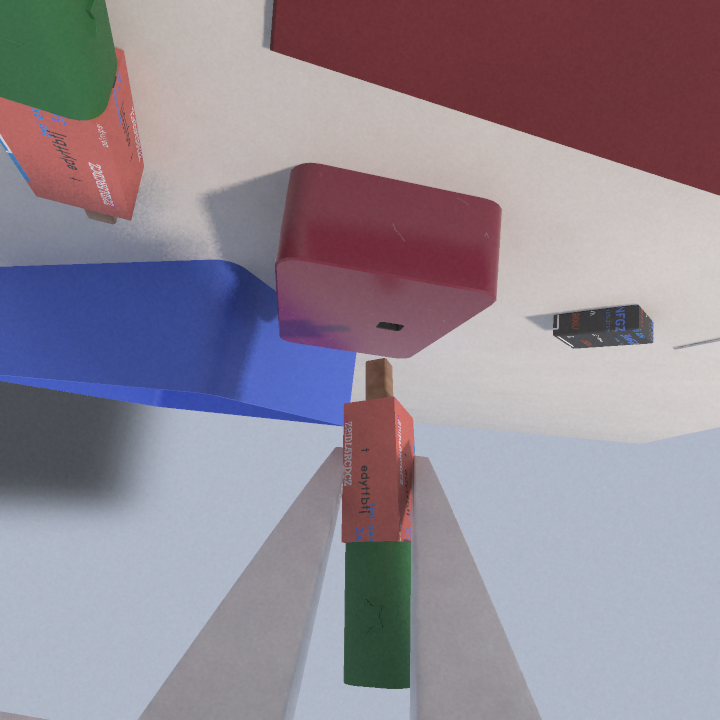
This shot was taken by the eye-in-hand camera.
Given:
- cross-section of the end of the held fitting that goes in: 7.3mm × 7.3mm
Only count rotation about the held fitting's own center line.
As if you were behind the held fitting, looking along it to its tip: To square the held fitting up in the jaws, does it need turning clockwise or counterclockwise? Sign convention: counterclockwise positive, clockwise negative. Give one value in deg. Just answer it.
-20
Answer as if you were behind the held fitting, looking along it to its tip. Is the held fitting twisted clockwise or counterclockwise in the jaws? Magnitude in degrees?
20° counterclockwise
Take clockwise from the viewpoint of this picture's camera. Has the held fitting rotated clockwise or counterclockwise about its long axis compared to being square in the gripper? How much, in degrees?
20° counterclockwise
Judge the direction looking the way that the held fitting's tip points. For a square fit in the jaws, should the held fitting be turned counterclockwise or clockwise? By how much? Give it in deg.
20° clockwise
